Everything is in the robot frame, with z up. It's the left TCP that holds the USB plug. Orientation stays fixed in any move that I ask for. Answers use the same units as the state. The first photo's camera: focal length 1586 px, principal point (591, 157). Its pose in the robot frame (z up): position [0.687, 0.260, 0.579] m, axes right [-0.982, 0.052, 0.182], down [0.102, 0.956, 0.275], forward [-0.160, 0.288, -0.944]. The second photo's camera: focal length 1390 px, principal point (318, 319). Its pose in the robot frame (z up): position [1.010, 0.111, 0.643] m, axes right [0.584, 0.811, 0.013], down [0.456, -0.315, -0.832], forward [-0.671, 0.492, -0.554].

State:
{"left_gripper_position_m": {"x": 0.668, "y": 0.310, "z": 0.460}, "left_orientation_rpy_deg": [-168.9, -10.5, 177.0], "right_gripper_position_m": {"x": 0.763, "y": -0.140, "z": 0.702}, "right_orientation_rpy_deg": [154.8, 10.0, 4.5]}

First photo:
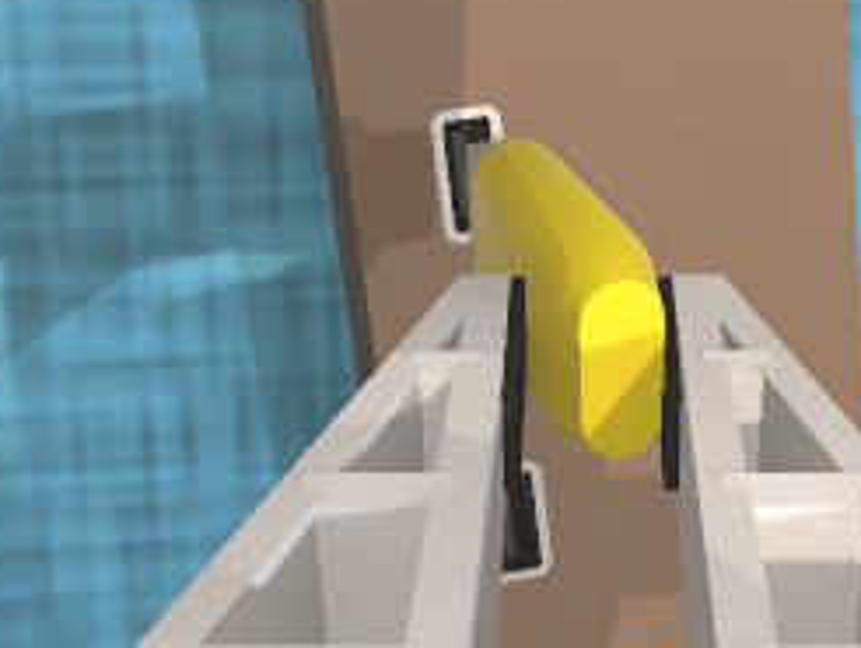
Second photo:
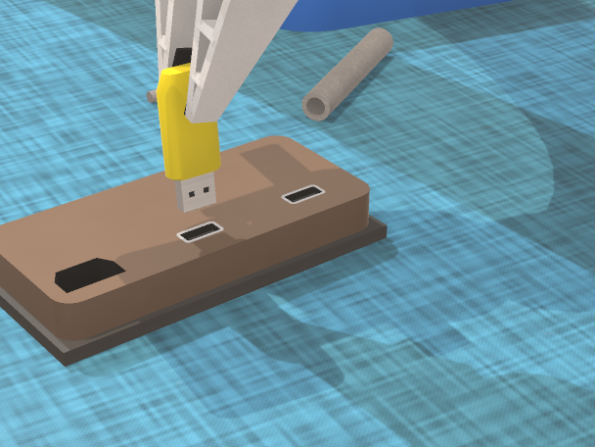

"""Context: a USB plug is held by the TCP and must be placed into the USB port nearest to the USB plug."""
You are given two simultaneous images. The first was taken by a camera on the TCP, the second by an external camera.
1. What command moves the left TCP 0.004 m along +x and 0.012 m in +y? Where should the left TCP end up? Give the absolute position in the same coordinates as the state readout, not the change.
{"x": 0.672, "y": 0.322, "z": 0.460}
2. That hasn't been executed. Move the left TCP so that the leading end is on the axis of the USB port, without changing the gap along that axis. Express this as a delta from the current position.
{"x": 0.001, "y": 0.000, "z": 0.000}
